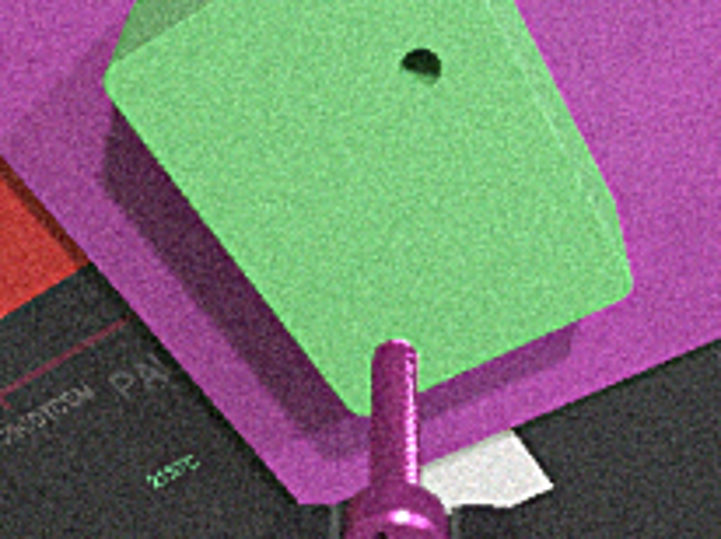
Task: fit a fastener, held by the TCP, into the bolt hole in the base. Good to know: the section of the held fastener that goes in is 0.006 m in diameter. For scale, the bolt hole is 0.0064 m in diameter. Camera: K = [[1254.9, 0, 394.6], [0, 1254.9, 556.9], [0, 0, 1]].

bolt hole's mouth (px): (420, 69)
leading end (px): (395, 358)
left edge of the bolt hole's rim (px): (399, 69)
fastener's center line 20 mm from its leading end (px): (395, 450)

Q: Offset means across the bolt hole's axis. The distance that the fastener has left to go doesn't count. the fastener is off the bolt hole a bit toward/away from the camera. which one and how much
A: away, 12.7 mm

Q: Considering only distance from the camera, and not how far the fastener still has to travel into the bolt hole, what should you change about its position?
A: Move it closer to the camera

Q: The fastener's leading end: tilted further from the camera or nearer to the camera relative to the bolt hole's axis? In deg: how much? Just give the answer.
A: further, 4 deg
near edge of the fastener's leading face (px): (394, 338)
